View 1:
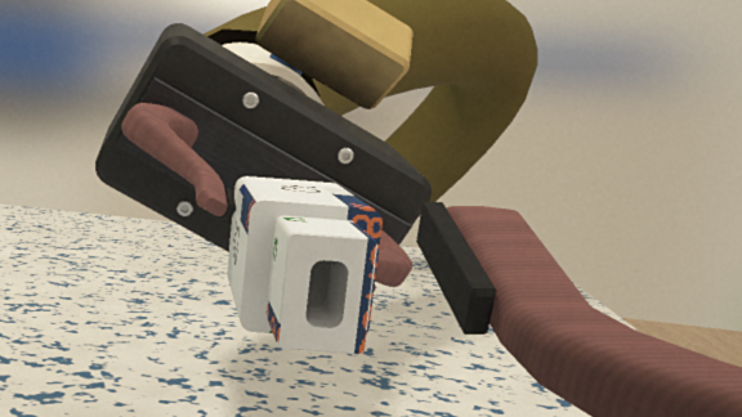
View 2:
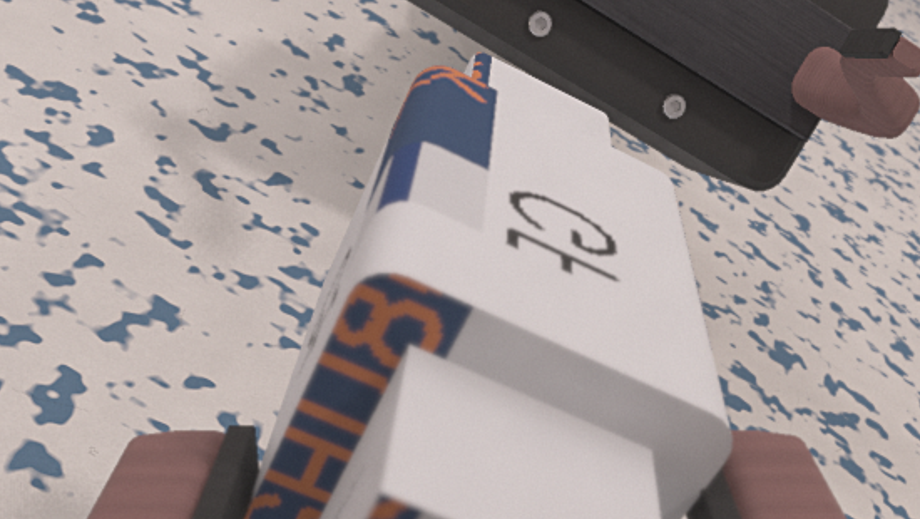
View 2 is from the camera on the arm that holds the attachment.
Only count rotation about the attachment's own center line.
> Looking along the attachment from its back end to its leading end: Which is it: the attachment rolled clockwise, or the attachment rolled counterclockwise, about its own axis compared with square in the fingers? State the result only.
clockwise

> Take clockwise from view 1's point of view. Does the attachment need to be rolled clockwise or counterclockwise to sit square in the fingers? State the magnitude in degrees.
clockwise, 25°
